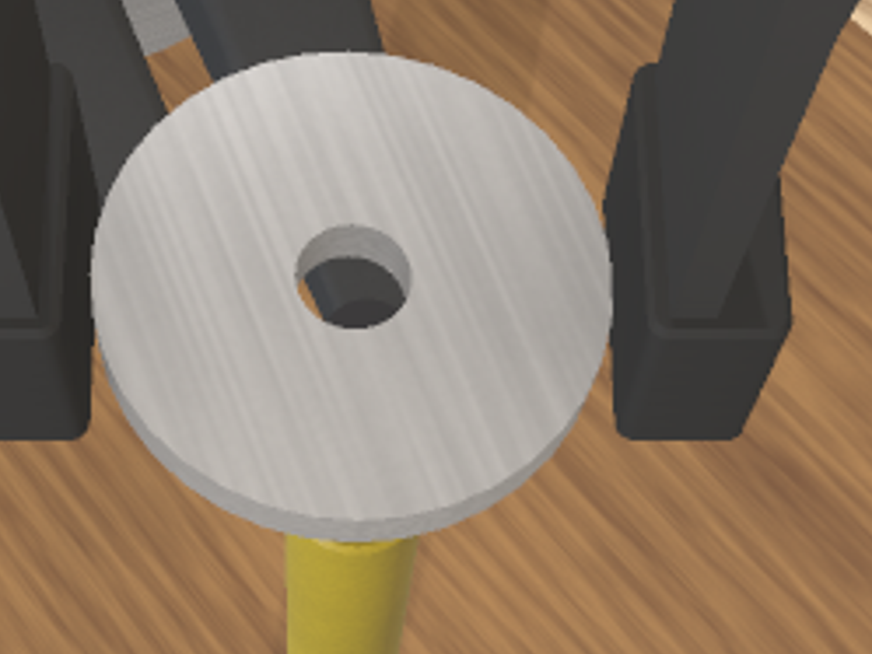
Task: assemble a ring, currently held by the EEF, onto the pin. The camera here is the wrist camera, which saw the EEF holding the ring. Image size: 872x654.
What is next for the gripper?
Move the ring 1.6 mm right. Then guide it straight on.
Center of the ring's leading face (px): (350, 306)
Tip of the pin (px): (367, 339)
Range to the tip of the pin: 15.3 cm
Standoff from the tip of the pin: 5.6 mm
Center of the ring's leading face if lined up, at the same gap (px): (370, 306)
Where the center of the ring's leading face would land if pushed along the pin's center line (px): (348, 340)
